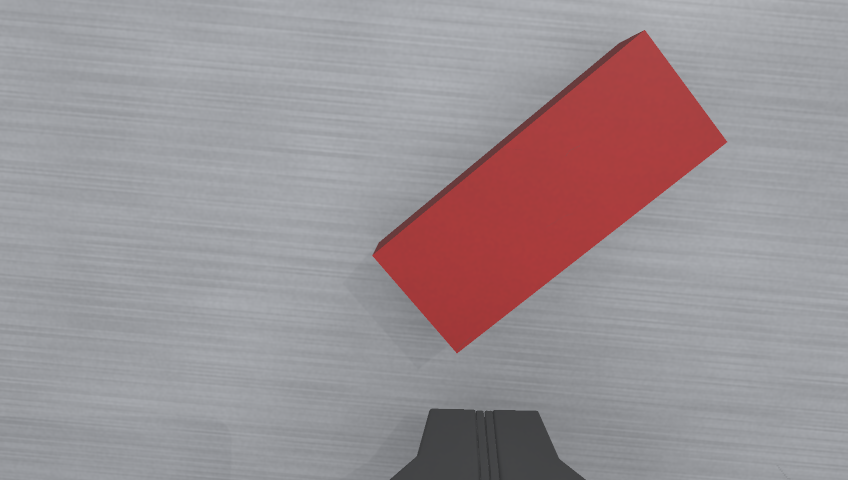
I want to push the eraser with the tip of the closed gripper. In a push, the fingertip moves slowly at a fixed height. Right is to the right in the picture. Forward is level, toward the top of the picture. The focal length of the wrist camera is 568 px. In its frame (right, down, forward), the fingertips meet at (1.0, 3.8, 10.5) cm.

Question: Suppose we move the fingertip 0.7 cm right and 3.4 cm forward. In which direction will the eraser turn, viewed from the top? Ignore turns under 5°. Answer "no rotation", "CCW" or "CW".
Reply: CW

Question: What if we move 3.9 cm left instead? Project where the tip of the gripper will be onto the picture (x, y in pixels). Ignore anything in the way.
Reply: (269, 444)
